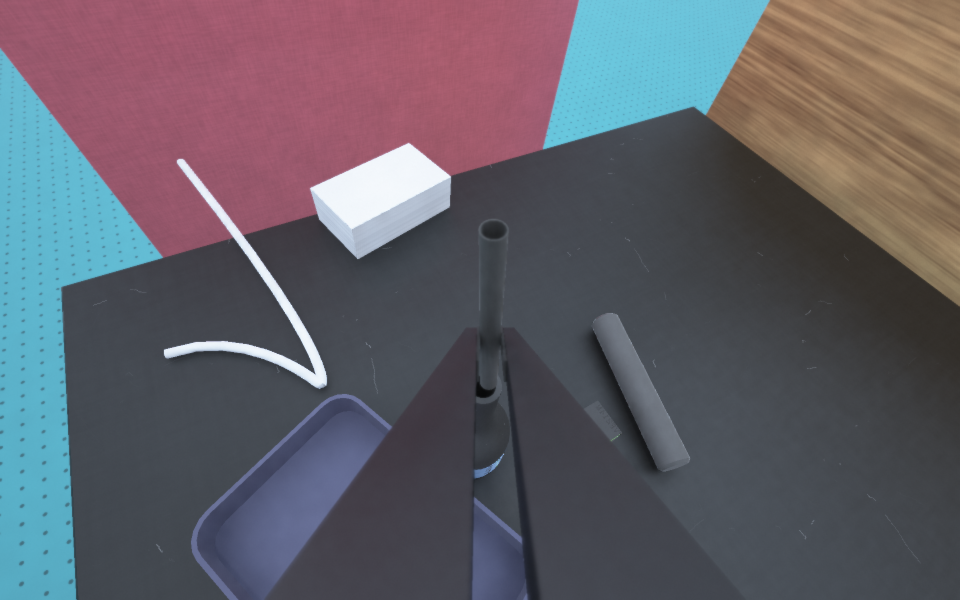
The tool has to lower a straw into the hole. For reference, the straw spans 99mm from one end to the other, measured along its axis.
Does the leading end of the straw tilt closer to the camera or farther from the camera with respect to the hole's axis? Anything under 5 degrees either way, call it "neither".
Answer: neither
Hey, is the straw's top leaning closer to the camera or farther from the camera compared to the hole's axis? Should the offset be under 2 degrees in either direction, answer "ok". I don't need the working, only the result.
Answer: ok
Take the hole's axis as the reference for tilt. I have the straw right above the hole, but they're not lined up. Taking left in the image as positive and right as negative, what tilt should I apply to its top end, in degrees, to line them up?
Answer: -5°
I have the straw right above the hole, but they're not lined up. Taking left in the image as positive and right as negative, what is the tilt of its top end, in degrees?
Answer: 5°
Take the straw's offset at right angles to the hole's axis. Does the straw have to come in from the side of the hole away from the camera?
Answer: No
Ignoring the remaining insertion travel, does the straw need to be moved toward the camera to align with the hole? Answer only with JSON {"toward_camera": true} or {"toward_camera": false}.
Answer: {"toward_camera": false}
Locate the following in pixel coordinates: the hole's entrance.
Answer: (482, 385)
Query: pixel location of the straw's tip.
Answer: (488, 381)
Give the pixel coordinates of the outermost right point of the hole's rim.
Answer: (495, 388)
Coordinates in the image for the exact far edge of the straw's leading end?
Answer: (490, 373)
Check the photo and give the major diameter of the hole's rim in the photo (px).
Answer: 27 px
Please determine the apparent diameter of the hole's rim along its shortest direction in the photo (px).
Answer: 25 px
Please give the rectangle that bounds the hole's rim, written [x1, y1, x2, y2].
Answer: [469, 373, 496, 398]
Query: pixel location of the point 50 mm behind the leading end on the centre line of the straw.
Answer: (490, 324)
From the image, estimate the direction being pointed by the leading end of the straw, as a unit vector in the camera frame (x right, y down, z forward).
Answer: [0.00, 0.57, 0.82]
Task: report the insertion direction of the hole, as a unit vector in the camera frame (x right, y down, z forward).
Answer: [-0.09, 0.57, 0.81]
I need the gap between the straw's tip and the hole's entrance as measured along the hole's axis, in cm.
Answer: 1.03 cm
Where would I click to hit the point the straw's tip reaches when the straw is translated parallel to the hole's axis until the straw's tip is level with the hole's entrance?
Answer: (486, 390)
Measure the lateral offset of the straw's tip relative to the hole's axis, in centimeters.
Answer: 0.31 cm
